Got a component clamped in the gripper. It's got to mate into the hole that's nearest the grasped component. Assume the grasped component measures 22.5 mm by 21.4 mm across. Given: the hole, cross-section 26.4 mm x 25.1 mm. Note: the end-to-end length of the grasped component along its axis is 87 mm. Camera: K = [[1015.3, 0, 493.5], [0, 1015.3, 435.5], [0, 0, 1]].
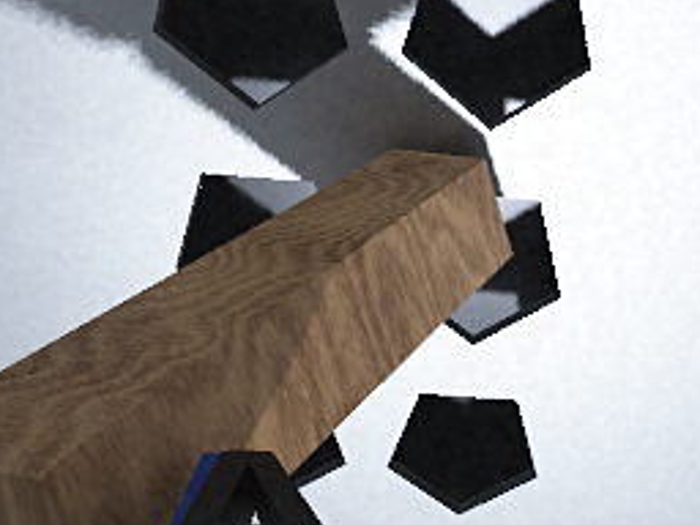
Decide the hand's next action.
Swing the component's rear end 20° right, pivoting on its tip. Roll it 5° clockwise, as seen from its rear end. Shift the component 5.9 mm right and 8.7 mm farther from the camera. Then push it straight in.

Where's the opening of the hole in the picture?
(479, 266)

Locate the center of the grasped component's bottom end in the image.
(443, 217)

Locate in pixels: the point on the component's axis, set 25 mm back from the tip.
(366, 276)

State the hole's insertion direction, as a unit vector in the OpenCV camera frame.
[0.00, -0.55, 0.83]

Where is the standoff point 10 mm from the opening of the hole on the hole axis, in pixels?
(478, 294)

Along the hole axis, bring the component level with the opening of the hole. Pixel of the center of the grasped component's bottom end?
(444, 209)
